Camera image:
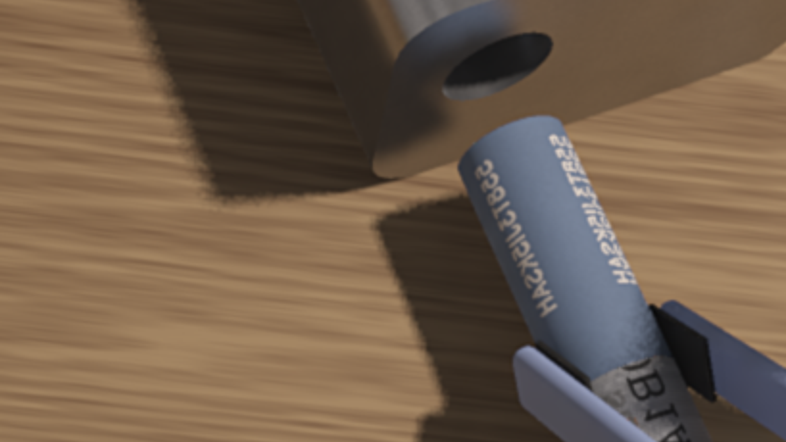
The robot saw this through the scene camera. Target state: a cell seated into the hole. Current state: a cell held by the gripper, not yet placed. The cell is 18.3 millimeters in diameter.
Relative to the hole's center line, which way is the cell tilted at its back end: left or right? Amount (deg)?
0.3° left

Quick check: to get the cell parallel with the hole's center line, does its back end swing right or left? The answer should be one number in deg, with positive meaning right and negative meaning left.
0.3

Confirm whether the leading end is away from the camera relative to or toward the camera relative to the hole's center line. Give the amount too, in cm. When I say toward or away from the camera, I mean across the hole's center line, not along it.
1.08 cm away

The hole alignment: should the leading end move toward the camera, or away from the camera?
Toward

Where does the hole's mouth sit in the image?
(498, 66)

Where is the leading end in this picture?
(508, 146)

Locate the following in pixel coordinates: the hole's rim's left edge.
(444, 93)

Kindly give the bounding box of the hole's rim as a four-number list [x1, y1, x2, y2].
[442, 32, 553, 100]

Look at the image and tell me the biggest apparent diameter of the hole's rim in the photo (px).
121

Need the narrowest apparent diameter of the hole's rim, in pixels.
47

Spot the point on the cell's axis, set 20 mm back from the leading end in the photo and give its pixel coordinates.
(557, 251)

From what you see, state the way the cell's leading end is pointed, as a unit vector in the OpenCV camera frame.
[-0.34, -0.87, 0.35]

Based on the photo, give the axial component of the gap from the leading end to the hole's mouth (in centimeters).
0.87

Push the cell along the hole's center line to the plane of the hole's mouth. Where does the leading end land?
(487, 101)
